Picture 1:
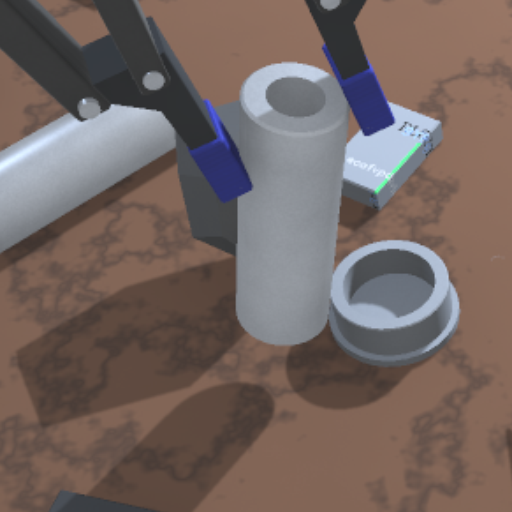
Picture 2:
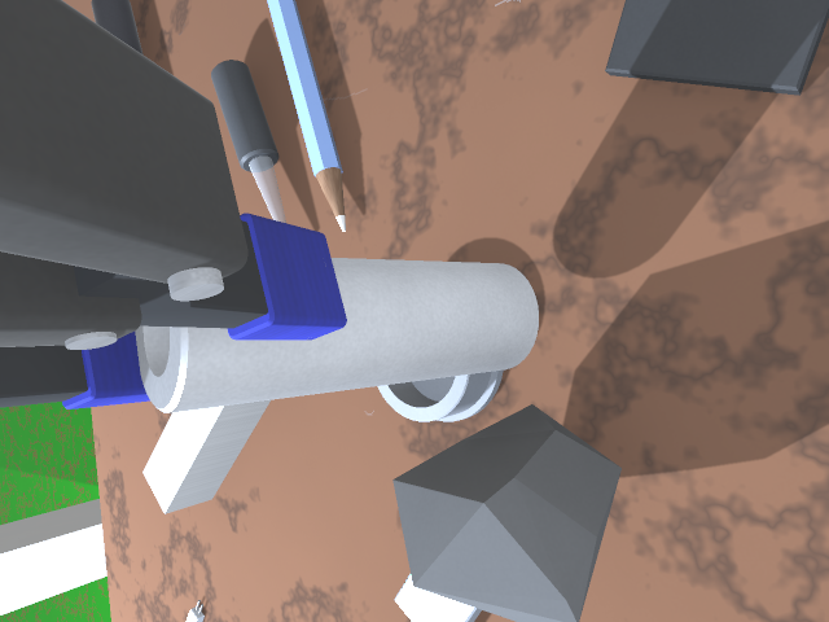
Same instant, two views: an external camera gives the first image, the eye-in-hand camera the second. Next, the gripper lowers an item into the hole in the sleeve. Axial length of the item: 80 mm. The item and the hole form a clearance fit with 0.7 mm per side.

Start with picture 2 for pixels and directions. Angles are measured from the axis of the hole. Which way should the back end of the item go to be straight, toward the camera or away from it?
Toward the camera, by 13°.
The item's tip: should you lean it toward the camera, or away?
away
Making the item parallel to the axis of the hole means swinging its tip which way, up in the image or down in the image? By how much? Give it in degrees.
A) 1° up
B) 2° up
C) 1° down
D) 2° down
B
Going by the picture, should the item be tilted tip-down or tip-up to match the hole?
tip-up
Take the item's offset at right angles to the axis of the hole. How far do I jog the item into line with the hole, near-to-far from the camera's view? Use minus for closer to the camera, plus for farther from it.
+31.1 mm
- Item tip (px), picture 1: (282, 309)
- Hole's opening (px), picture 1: (389, 283)
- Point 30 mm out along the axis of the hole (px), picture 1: (375, 212)
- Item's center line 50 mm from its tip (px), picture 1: (290, 185)
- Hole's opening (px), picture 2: (416, 359)
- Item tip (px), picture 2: (497, 316)
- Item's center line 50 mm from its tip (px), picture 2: (318, 325)
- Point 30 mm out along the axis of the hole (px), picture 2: (341, 370)
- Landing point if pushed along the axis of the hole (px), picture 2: (508, 315)
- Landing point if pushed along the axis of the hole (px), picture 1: (286, 322)
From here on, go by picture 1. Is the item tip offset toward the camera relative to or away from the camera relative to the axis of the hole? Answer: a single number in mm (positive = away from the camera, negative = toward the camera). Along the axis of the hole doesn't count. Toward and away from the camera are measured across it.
-5.9
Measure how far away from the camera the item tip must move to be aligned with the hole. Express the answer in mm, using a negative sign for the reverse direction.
5.9
